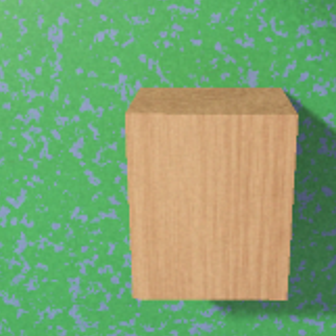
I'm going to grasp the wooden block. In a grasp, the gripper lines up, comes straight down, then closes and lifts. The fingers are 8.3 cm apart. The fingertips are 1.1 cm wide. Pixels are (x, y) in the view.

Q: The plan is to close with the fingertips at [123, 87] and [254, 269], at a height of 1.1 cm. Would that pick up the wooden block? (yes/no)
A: yes
